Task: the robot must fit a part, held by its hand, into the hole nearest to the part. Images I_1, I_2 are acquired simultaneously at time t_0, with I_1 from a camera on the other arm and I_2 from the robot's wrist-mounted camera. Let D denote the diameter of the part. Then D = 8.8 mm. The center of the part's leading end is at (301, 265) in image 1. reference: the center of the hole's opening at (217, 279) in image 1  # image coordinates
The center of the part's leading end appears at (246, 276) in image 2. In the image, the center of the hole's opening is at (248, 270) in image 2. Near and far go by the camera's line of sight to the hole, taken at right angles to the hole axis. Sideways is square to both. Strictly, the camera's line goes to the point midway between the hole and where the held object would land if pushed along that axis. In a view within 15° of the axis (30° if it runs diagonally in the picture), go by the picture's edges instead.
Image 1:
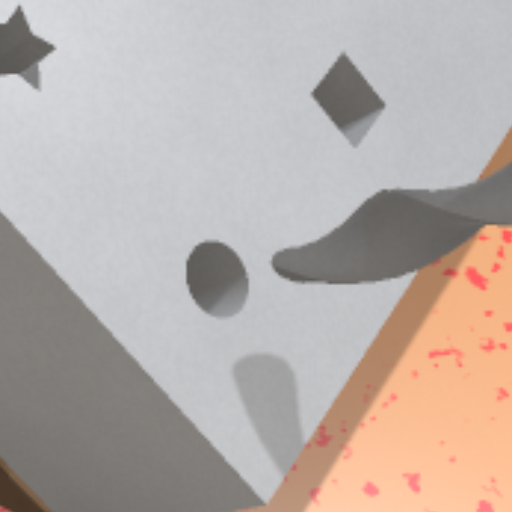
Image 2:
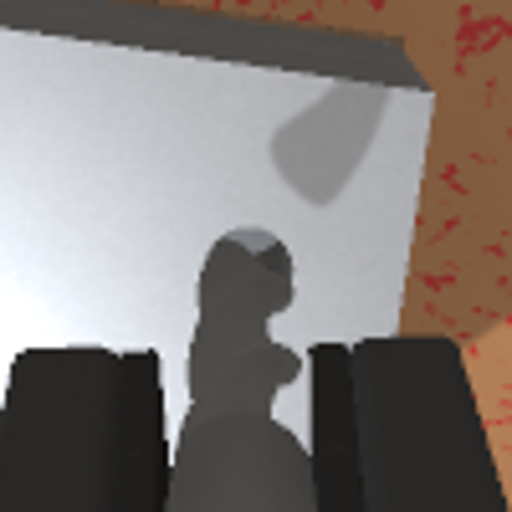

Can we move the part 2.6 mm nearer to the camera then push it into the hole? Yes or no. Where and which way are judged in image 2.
No. That move goes the wrong way. Shift the part 2.6 mm further from the camera. Then slide it straight in.
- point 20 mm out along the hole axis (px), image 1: (341, 229)
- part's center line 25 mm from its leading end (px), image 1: (488, 199)
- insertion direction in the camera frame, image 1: [-0.51, 0.15, 0.85]
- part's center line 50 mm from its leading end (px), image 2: (242, 469)
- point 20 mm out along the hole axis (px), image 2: (250, 332)
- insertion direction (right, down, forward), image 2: [0.05, -0.07, 1.00]
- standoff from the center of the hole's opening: 11.3 mm
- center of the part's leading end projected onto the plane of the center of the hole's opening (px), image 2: (245, 245)
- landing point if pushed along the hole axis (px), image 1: (234, 291)
